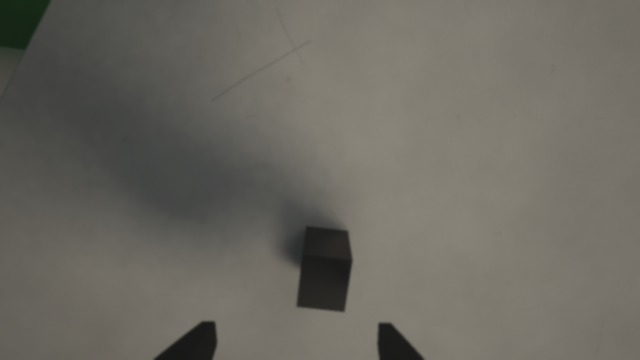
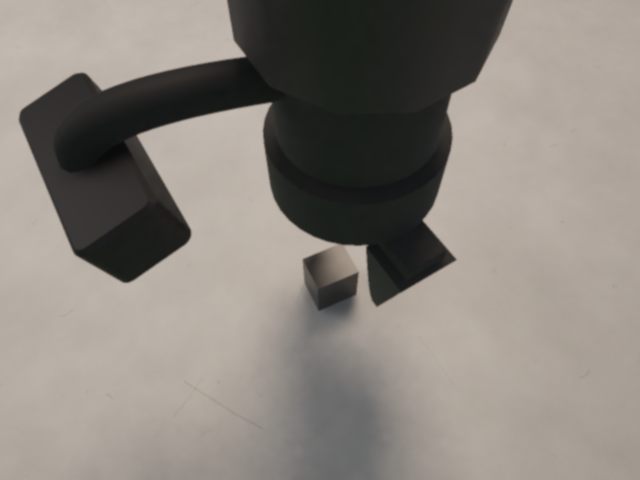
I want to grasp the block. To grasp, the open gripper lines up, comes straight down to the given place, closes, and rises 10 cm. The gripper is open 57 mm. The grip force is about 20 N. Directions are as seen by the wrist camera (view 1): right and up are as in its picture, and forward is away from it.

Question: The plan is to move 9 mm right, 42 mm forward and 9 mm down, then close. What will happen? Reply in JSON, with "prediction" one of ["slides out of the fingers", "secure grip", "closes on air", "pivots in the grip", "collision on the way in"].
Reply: {"prediction": "closes on air"}

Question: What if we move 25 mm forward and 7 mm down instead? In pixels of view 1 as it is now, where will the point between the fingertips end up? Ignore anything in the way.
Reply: (300, 322)

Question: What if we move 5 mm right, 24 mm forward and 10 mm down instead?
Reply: (313, 330)

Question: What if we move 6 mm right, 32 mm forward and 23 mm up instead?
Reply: (314, 247)

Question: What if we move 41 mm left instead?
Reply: (181, 332)

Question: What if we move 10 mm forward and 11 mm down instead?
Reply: (298, 350)
